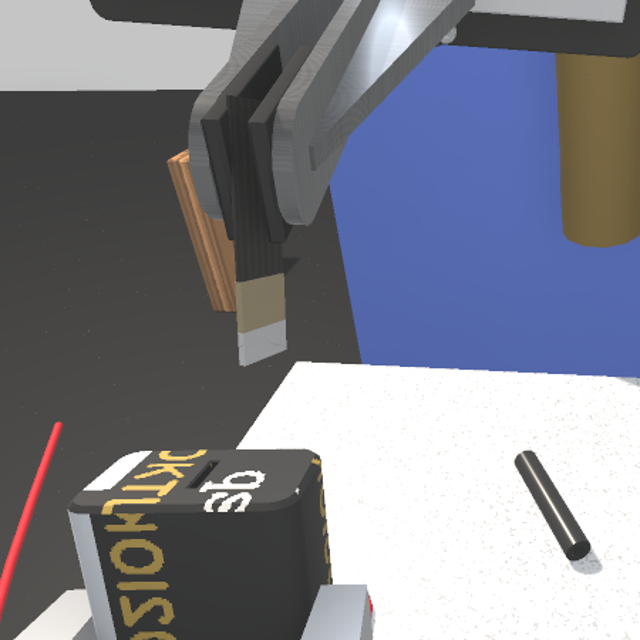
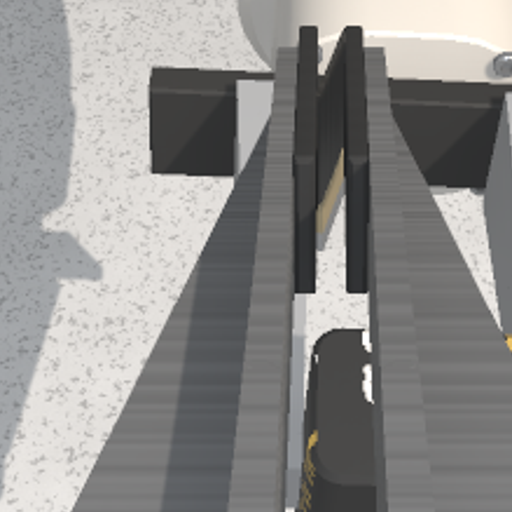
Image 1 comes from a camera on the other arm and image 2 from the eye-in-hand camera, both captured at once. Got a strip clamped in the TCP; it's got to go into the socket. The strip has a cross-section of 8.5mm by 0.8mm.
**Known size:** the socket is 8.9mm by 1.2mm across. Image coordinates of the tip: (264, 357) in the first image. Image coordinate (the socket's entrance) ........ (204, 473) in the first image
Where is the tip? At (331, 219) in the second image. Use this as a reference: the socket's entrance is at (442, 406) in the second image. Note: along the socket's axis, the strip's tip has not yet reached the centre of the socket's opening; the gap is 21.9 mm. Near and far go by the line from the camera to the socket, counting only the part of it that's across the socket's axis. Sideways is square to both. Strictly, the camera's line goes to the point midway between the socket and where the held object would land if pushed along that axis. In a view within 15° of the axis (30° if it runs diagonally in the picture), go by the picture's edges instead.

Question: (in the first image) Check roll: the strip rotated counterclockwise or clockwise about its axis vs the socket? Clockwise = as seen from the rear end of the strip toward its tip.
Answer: Clockwise
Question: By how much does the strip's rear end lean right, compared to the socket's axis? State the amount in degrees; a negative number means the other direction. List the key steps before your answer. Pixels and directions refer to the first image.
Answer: Tip at (264, 357)
20 mm back along its center line: (256, 191)
If it were straight, that would be at (244, 191)
The difference has a component of 12.1 px right
At about 9.12 px/mm, that's 12.1 / 9.12 = 1.3 mm
Its rear end leans asin(1.3 / 20) = 4° that way, so its tip points left
Final answer: 4
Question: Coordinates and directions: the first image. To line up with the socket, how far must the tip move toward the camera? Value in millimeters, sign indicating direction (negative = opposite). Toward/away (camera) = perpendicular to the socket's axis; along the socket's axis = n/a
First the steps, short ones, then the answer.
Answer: The first image: tip at (264, 357), socket at (204, 473)
The second image: tip at (331, 219), socket at (442, 406)
Let g be the gap along the axis, d the offset away from the first image's camera, and s the offset to the right in the first image
s ≈ 9.6 mm
In the first image it looks 12.9 mm out along the axis: 0.91 g + 0.41 d - 0.02 s = 12.9
In the second image it looks 15.2 mm out along the axis: 0.43 g - 0.68 d - 0.59 s = 15.2
Solving: g = 22.0 mm, d = -16.8 mm
Final answer: -16.8
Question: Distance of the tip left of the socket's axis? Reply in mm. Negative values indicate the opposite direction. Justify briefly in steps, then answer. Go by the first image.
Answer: Tip at (264, 357), socket at (204, 473)
Gap along the axis ≈ 21.9 mm
Pushed straight in, it lands at (282, 512)
Its miss has a component of 72.3 px right
Scale that way ≈ 7.54 px/mm
Offset = 72.3 / 7.54 = 9.6 mm
Final answer: -9.6
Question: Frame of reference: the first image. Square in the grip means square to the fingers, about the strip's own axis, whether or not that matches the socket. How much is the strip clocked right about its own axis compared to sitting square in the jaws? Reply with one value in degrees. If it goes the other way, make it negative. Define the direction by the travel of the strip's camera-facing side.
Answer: -18
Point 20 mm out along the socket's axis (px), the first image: (184, 346)
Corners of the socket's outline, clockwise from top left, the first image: (211, 460), (219, 460), (196, 487), (187, 487)
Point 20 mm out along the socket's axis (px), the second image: (465, 329)
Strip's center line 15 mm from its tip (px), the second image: (331, 147)
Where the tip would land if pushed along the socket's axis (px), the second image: (319, 310)
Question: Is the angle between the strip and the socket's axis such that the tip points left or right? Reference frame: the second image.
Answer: Right
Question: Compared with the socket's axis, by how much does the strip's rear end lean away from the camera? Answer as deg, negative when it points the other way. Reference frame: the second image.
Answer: -2
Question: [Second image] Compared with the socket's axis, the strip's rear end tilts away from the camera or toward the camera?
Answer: Toward
